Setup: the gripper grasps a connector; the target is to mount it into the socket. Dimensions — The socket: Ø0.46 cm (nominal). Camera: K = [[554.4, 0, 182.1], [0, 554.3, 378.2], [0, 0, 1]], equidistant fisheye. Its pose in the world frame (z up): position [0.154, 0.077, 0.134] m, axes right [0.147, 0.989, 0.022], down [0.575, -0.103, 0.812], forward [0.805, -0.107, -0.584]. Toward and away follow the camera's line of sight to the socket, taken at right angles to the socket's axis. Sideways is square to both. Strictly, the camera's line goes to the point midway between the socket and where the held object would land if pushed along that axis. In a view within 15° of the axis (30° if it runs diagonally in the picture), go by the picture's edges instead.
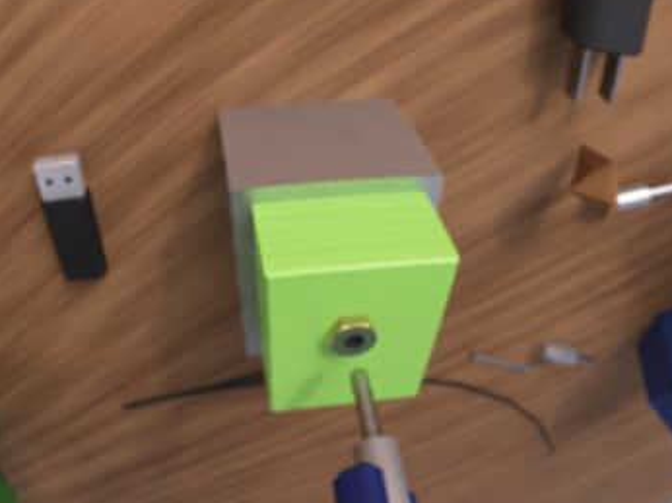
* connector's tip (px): (357, 372)
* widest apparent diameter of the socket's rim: 21 px
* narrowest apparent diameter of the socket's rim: 13 px
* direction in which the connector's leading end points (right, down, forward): [0.00, -0.80, 0.60]
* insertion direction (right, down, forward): [-0.02, -0.81, 0.58]
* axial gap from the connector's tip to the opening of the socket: 6.3 mm
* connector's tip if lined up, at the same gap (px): (360, 365)
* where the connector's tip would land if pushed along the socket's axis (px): (351, 348)
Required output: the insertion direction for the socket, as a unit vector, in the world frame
[0.00, 0.00, -1.00]
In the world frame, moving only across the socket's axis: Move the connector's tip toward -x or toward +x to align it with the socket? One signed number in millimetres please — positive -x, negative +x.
2.1
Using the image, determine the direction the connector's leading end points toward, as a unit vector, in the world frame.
[0.03, 0.02, -1.00]
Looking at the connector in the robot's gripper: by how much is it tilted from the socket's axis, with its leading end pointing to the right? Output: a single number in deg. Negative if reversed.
1
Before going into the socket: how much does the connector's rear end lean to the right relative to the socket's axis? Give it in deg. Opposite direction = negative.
-1
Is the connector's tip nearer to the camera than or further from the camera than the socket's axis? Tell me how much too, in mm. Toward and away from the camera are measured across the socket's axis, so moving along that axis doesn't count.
further, 1.9 mm
